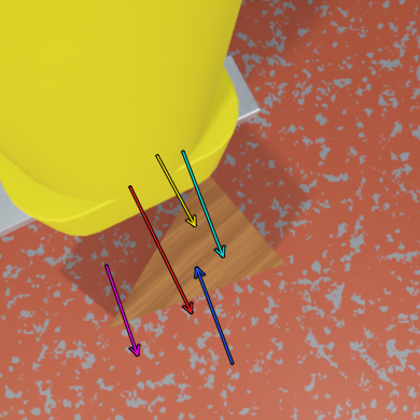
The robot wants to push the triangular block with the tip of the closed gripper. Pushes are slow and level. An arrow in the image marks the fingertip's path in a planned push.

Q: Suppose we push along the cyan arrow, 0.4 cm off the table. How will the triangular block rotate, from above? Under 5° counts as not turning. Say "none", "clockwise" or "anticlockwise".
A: clockwise
